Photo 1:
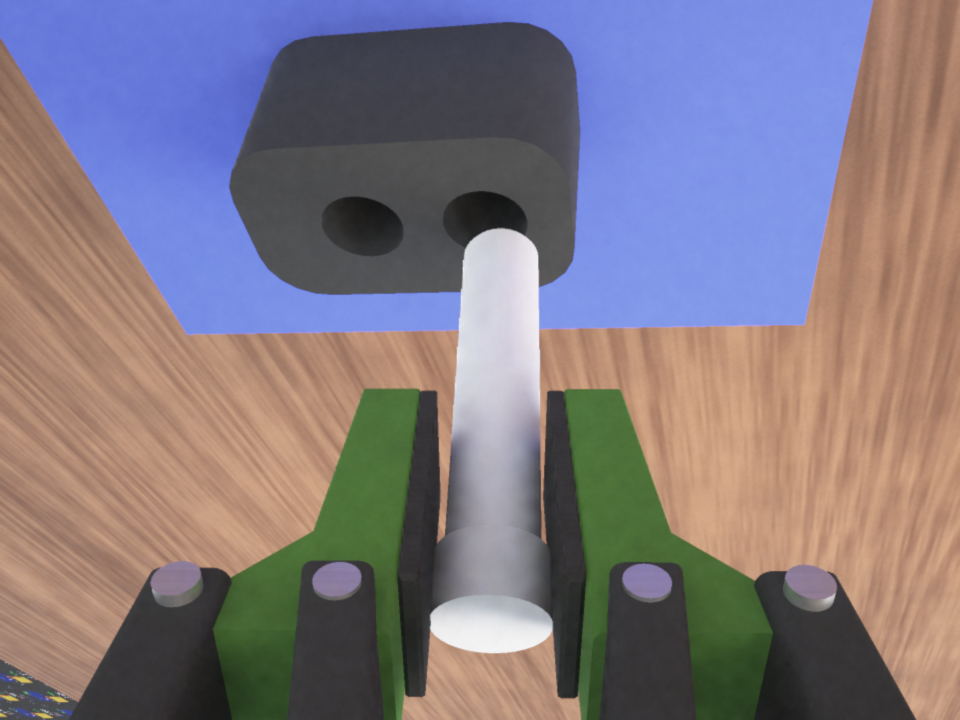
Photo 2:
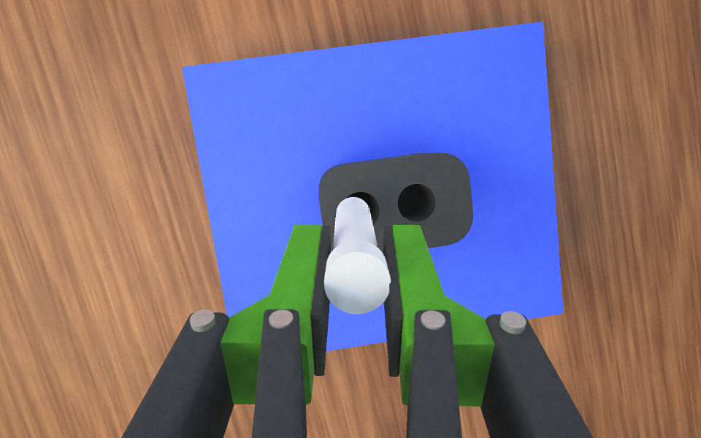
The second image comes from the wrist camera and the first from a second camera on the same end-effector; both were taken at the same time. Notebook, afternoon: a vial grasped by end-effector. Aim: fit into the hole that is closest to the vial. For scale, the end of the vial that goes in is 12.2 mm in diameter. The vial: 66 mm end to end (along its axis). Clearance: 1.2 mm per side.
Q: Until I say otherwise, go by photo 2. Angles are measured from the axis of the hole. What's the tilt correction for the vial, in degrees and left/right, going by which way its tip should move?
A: 4° left

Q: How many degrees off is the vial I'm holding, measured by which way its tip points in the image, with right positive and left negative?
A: 4°

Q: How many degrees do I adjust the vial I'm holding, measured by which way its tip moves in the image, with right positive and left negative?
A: -4°

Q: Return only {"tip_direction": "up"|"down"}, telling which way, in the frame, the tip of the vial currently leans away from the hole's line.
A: {"tip_direction": "up"}

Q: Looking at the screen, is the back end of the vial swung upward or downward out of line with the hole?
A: downward

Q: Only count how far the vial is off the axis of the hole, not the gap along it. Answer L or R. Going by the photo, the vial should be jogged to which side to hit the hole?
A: R

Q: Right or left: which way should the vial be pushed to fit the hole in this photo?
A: It should be pushed to the right.

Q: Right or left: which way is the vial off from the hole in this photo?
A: It's off to the left.
